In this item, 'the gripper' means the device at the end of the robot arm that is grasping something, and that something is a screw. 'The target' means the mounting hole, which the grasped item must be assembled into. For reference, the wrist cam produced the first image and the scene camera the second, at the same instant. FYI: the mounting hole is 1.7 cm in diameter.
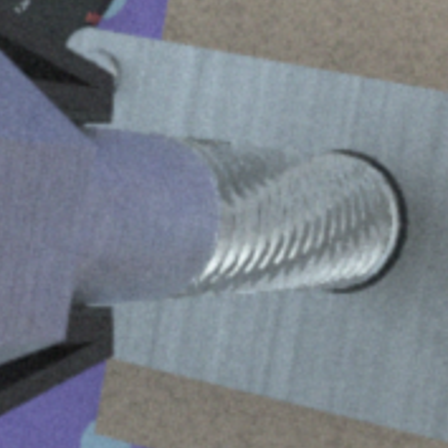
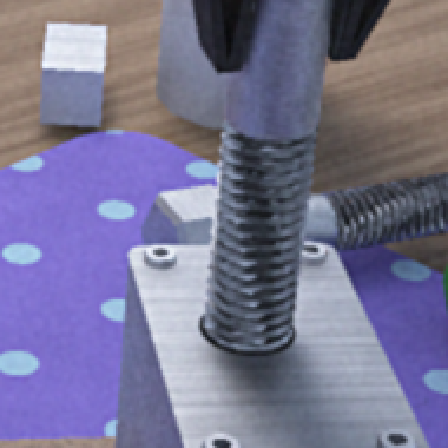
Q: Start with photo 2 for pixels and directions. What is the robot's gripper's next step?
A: It's lined up and straight, so push it straight in.
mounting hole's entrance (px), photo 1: [341, 221]
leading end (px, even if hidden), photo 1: [339, 221]
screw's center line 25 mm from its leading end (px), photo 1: [234, 218]
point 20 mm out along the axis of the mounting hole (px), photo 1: [259, 219]
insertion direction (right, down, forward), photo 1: [0.30, 0.00, 0.95]
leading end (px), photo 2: [247, 329]
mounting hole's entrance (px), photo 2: [247, 329]
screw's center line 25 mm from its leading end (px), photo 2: [261, 204]
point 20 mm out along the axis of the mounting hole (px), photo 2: [258, 230]
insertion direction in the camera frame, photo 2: [-0.03, 0.88, 0.48]
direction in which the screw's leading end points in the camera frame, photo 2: [-0.03, 0.88, 0.48]
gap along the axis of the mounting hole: 0.000 m
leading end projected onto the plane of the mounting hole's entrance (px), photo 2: [247, 329]
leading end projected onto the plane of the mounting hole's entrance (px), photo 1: [339, 221]
